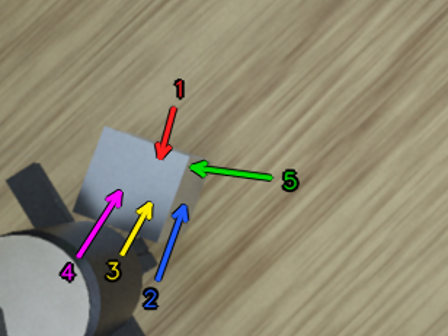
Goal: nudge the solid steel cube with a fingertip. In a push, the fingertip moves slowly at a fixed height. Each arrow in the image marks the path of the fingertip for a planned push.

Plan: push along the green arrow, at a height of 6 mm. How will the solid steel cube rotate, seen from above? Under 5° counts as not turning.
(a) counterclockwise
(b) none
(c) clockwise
a

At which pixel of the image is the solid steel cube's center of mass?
[148, 184]

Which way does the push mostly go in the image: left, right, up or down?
left

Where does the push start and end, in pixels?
From [270, 177] to [192, 167]
